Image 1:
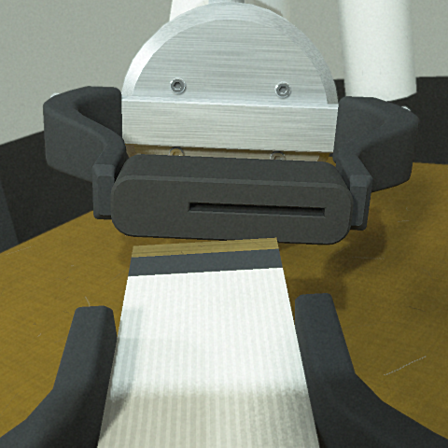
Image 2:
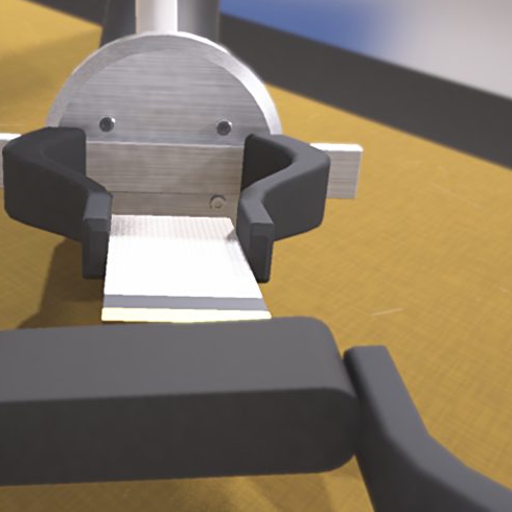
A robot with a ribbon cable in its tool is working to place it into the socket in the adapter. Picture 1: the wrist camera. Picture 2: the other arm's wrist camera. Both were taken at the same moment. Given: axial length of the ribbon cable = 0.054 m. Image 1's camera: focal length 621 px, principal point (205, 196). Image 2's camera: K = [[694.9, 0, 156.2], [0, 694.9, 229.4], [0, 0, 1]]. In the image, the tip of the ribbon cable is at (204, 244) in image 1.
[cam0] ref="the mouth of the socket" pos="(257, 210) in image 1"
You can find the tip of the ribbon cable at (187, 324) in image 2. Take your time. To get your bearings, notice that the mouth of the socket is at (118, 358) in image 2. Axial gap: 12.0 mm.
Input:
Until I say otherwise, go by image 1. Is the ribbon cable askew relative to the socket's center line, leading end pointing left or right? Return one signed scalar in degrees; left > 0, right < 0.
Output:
2
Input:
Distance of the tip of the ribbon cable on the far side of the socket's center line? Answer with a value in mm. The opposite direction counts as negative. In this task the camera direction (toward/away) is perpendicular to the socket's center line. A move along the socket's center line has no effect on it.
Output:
2.1
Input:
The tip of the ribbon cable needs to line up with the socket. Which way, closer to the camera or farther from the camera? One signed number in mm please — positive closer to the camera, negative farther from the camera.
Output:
2.1
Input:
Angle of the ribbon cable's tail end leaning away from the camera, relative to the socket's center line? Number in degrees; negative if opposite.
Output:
7
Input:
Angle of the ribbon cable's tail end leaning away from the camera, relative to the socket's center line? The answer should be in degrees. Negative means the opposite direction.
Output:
7
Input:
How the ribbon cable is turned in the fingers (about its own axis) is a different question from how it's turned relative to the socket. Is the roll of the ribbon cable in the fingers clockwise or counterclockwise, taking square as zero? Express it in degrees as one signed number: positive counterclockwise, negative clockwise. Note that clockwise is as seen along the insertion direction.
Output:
0
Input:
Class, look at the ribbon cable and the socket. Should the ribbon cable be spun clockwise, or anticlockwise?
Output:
clockwise
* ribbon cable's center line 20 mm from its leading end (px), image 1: (205, 308)
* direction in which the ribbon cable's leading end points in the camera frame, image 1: [-0.01, -0.46, 0.89]
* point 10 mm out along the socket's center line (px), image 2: (121, 319)
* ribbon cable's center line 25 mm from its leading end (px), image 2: (178, 265)
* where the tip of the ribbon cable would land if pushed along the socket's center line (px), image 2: (191, 370)
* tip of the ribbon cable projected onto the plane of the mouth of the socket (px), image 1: (206, 220)
